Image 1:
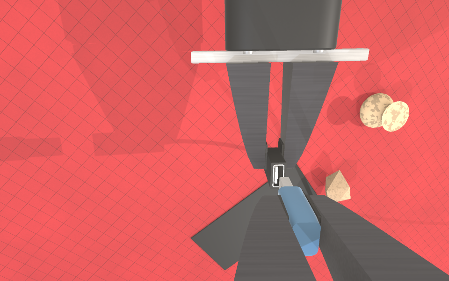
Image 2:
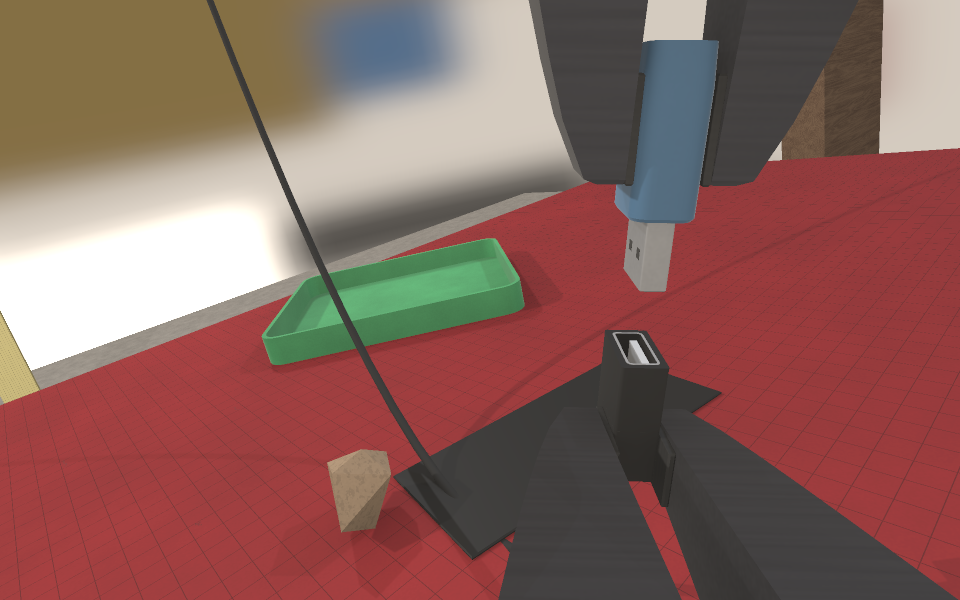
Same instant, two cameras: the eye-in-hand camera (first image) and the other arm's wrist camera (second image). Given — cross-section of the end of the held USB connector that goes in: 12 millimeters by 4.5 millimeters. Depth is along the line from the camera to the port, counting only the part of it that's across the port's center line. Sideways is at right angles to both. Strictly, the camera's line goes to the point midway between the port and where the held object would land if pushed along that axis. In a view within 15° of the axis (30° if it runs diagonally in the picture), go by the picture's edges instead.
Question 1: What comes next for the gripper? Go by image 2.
It's lined up and straight, so guide it straight in.
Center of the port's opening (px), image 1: (278, 176)
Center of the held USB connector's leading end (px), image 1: (283, 187)
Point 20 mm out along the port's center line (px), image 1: (286, 194)
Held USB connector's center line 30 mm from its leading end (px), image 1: (299, 225)
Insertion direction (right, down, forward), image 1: [0.01, -0.31, 0.95]
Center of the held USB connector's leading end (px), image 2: (643, 280)
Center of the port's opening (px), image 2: (634, 347)
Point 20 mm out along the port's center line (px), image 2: (648, 243)
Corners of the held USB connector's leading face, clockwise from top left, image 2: (623, 269), (647, 269), (666, 292), (639, 292)
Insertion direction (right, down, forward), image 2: [-0.01, 0.93, 0.37]
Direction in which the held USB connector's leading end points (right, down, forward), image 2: [-0.01, 0.93, 0.37]
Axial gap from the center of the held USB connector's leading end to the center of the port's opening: 13 mm
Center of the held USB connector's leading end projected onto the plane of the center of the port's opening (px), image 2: (634, 347)
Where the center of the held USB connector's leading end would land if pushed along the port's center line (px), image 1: (278, 176)
